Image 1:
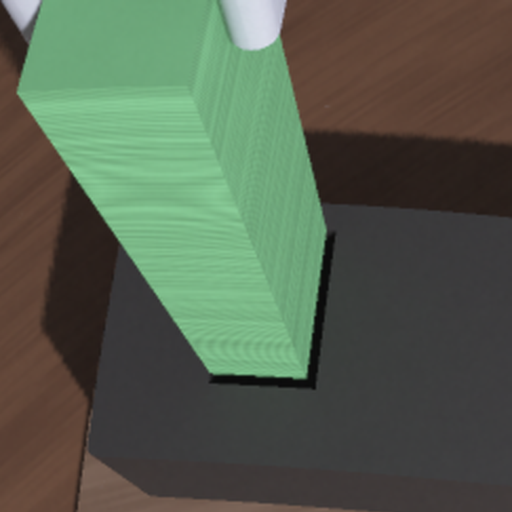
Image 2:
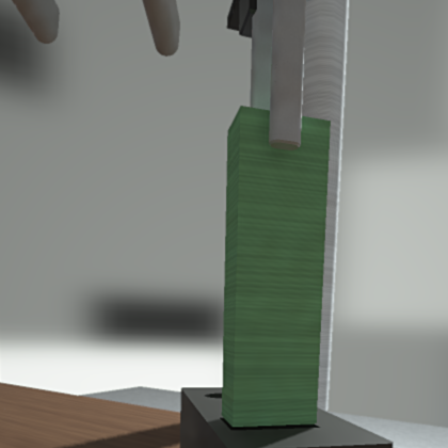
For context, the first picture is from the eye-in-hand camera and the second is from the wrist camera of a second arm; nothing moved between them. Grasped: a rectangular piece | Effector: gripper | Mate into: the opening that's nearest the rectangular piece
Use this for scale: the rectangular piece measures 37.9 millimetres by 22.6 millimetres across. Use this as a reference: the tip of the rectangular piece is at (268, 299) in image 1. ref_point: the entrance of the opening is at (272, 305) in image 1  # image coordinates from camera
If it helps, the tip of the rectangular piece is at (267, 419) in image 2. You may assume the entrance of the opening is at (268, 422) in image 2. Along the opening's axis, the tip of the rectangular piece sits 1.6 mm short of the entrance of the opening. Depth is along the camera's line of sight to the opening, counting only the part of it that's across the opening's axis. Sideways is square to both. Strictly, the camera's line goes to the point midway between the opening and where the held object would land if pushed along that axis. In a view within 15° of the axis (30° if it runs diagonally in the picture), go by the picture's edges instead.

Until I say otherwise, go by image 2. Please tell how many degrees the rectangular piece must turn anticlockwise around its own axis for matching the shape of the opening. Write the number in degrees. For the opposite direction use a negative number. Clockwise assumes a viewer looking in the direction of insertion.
0

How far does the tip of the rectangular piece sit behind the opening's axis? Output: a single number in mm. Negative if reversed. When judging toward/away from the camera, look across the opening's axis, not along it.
-1.0

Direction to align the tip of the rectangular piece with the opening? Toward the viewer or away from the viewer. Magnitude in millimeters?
away, 1.0 mm

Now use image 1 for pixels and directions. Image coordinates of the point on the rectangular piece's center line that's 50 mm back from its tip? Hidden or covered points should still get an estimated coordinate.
(230, 208)

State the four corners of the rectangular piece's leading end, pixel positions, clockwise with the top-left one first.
(233, 226), (326, 230), (306, 378), (210, 373)

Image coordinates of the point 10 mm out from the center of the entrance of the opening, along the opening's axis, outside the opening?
(266, 289)

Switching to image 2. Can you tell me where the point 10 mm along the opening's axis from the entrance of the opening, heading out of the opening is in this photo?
(269, 400)

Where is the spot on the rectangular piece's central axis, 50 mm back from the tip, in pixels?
(271, 308)

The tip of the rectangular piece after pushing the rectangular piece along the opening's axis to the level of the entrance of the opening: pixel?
(267, 422)

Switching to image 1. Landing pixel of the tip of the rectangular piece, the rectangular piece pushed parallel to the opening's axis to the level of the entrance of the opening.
(269, 302)

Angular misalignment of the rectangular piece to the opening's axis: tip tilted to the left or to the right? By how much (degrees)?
0 degrees

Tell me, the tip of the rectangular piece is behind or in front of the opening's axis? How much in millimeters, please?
behind, 1.0 mm
